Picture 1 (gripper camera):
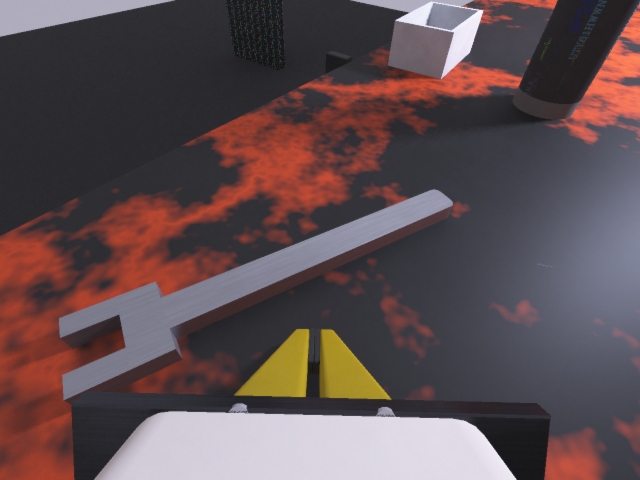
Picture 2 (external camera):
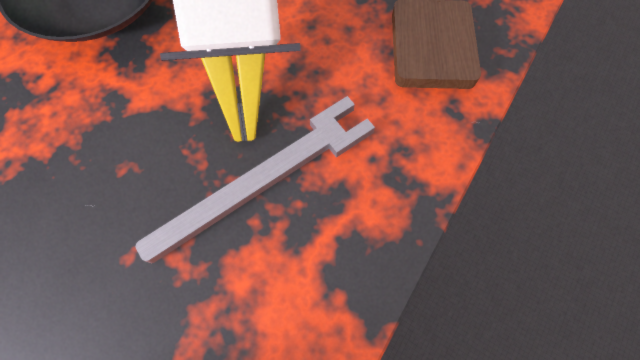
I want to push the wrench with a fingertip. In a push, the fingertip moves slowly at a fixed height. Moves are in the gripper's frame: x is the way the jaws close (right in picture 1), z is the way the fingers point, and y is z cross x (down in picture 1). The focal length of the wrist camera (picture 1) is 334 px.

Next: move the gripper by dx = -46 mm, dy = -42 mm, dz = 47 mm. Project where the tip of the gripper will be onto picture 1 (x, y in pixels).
(240, 233)

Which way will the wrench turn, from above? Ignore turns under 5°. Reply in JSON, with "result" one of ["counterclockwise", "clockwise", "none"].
{"result": "clockwise"}
